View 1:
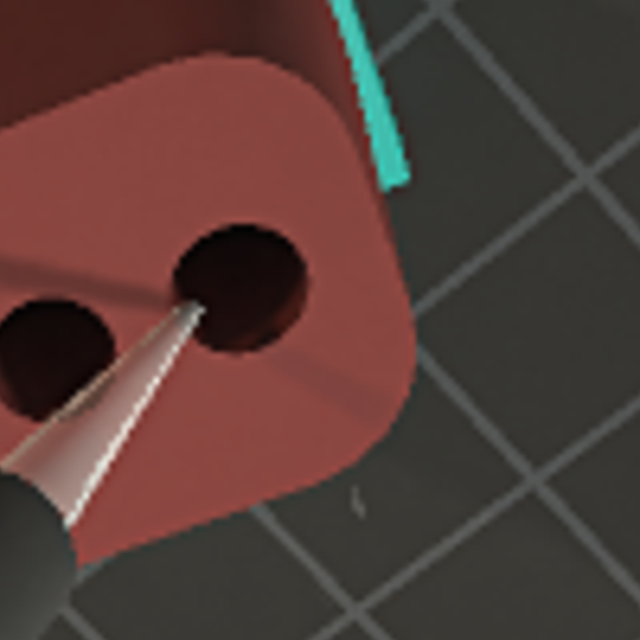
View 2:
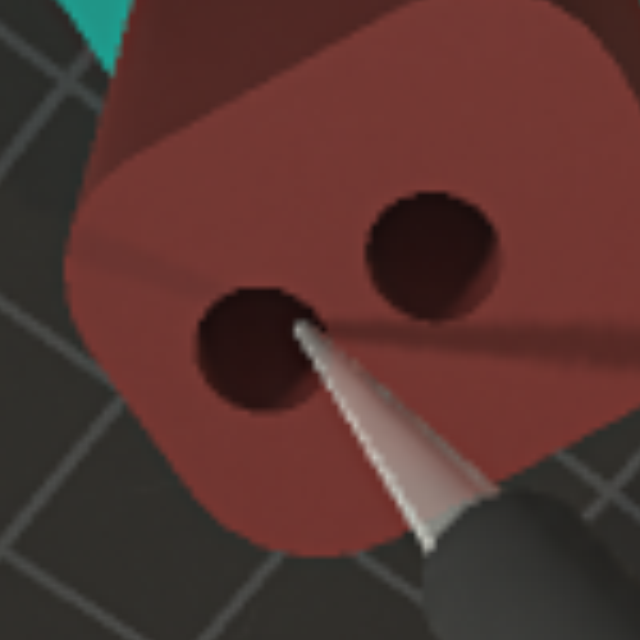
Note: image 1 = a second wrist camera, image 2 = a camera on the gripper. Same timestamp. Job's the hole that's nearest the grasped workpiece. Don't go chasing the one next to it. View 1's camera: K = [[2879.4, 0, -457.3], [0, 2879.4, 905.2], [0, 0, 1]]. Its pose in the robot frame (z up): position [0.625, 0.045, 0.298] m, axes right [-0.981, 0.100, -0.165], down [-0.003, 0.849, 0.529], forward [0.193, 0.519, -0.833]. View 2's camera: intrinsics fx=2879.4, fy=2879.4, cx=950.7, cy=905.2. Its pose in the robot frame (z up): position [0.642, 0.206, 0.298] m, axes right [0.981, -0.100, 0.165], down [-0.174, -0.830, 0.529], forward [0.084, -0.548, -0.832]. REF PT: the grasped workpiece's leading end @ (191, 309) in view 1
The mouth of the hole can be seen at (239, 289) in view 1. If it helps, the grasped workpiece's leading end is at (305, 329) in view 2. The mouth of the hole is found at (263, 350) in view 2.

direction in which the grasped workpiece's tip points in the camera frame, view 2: [-0.44, -0.48, 0.76]
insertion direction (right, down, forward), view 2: [-0.17, -0.53, 0.83]
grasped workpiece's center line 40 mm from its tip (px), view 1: (27, 503)
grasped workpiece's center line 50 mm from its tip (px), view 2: (518, 586)

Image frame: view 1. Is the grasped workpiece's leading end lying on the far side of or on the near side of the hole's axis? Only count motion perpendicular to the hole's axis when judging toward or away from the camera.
far side

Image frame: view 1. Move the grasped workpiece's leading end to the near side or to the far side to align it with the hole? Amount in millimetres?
near side, 1 mm
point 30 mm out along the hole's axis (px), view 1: (255, 444)
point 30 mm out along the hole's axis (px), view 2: (248, 511)
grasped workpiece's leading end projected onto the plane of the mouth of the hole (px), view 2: (305, 327)
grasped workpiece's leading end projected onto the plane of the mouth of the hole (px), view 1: (191, 307)
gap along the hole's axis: 0 mm

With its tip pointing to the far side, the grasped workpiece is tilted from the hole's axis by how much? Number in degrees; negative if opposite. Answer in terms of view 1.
3

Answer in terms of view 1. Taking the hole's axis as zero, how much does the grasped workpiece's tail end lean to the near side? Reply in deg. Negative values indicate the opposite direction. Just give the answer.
3
